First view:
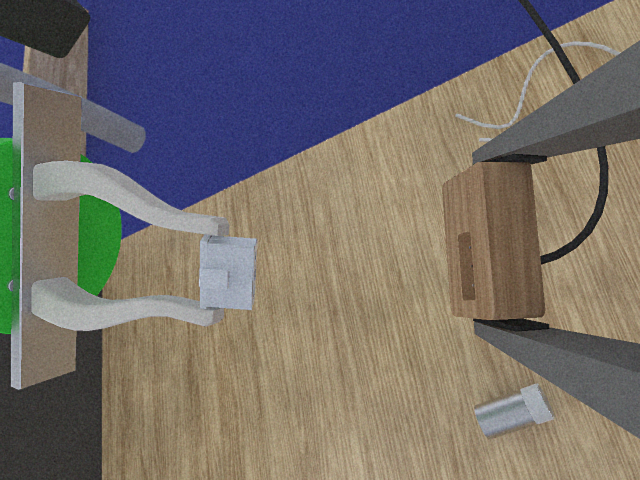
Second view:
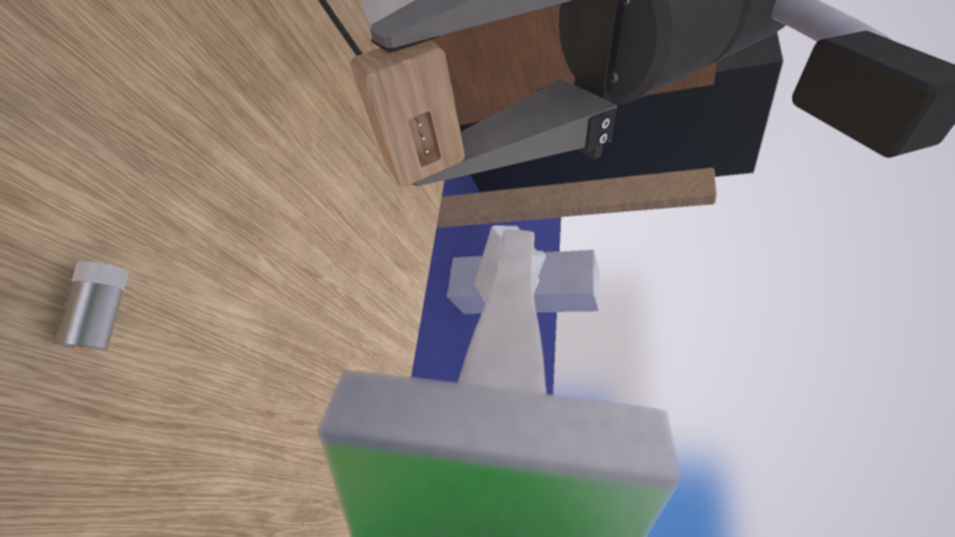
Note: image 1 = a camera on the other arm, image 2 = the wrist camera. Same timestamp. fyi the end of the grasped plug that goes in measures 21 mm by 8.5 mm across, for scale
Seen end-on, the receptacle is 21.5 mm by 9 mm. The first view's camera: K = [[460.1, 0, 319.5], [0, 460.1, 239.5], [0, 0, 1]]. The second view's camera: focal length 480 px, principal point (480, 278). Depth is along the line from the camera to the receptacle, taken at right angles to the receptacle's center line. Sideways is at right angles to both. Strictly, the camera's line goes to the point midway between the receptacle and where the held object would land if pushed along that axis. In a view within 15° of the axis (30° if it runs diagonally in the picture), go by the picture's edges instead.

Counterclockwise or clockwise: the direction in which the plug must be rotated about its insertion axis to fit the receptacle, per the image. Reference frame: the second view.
counterclockwise
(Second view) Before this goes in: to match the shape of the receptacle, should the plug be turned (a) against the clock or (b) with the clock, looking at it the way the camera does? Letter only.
a
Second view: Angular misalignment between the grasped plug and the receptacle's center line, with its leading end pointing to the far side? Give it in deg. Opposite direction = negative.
7.5
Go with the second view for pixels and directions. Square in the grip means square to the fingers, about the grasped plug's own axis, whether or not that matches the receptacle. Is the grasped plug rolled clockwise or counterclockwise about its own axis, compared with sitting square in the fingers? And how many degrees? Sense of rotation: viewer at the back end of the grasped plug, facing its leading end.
Clockwise, 12.7 degrees
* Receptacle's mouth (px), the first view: (466, 266)
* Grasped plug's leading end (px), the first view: (254, 274)
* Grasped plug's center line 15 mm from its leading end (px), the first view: (206, 270)
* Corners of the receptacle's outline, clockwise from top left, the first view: (457, 234), (470, 230), (475, 300), (462, 300)
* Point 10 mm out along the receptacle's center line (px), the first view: (436, 267)
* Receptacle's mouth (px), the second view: (425, 140)
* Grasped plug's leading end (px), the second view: (495, 256)
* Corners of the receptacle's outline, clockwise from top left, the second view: (407, 119), (430, 110), (441, 159), (421, 167)
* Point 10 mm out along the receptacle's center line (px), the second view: (435, 153)
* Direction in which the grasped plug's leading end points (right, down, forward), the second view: [-0.37, -0.61, 0.70]
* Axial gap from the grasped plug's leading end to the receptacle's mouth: 66.5 mm
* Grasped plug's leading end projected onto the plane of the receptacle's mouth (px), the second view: (411, 146)
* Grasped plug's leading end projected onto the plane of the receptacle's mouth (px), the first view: (458, 267)
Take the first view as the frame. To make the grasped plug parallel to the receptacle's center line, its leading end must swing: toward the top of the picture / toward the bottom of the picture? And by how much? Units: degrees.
Up, 6.2 degrees
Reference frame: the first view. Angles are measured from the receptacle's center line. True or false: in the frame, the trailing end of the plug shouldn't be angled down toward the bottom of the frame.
False
